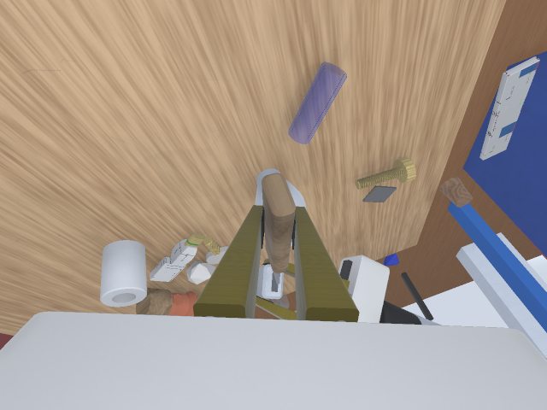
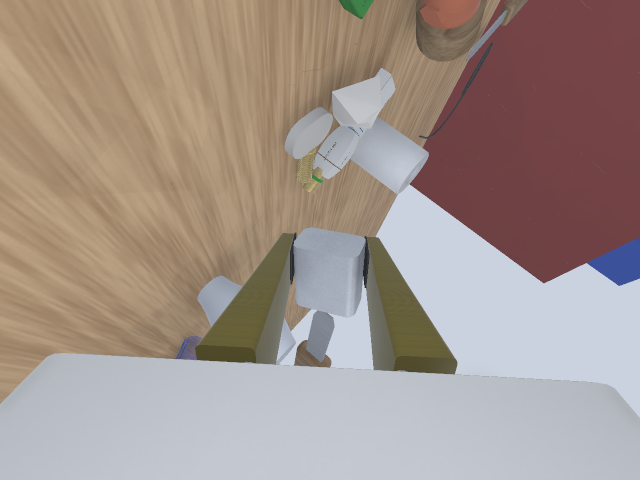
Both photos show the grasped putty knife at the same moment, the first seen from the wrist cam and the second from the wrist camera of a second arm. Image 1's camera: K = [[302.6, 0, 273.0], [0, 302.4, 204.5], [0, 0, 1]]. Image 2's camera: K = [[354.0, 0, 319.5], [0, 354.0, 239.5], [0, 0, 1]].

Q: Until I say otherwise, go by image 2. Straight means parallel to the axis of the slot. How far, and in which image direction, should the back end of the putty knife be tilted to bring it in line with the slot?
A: 7° to the right
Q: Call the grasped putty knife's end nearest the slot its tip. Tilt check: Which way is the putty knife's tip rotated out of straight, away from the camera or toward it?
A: The tip is rotated 19° toward the camera.
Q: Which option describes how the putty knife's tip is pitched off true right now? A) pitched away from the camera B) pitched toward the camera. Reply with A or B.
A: B
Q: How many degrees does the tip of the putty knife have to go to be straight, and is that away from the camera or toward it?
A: 19°, away from the camera
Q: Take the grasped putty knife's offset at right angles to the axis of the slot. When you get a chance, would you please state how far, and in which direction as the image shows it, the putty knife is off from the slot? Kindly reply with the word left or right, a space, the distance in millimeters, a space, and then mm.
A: left 1 mm
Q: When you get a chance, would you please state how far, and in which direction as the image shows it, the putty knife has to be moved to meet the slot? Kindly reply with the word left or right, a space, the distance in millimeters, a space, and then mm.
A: right 1 mm
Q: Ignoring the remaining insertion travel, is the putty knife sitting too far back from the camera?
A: Yes.
